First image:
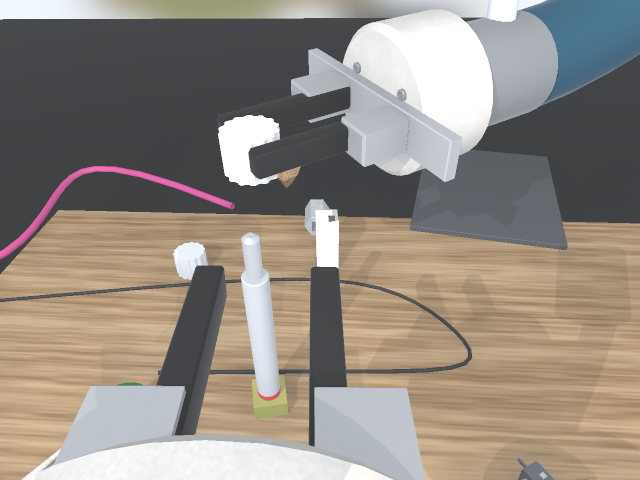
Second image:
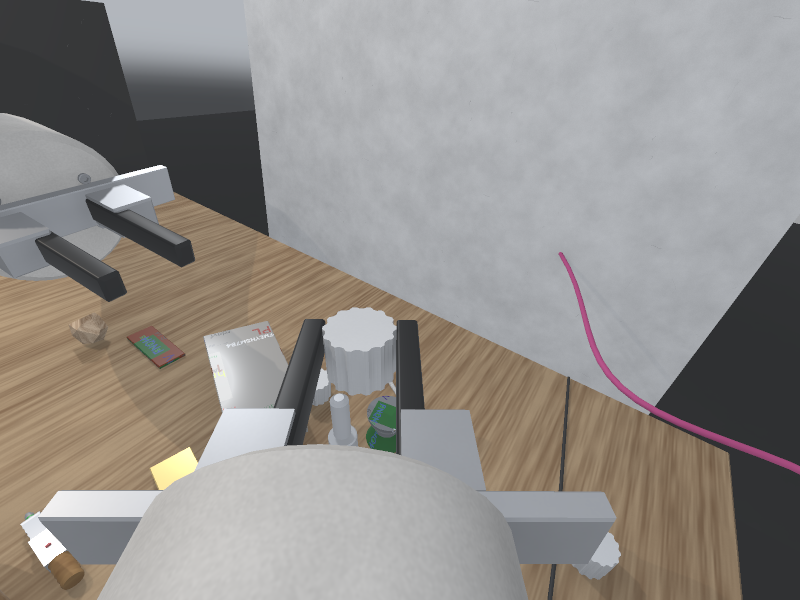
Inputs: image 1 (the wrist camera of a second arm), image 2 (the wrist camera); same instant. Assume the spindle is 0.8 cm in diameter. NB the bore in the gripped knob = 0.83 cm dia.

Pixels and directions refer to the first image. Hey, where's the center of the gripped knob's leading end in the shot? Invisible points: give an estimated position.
(253, 169)
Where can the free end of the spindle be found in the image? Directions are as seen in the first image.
(249, 235)
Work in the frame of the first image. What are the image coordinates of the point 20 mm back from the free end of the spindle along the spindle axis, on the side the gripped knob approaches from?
(245, 198)
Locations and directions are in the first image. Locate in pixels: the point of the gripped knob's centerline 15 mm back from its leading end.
(249, 138)
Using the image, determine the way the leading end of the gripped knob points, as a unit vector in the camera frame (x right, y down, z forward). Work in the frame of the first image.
[0.02, 0.76, 0.65]
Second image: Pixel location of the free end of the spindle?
(338, 397)
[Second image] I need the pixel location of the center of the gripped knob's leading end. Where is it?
(361, 370)
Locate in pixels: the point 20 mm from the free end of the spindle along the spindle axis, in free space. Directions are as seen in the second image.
(335, 362)
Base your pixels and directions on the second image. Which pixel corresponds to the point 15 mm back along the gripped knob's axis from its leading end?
(360, 337)
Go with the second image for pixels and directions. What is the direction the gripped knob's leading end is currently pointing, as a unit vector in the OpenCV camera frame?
[-0.02, 0.84, 0.54]
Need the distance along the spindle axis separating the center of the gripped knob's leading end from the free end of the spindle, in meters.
0.0250 m
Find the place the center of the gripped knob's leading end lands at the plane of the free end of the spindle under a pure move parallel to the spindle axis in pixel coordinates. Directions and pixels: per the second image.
(363, 415)
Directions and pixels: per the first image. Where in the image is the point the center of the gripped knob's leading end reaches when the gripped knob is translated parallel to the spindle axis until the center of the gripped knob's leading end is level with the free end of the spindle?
(258, 215)
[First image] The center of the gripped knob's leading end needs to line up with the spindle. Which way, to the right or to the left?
Left
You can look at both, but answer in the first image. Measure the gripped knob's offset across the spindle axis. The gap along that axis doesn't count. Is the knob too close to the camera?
No.
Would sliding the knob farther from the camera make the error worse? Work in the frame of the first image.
Yes
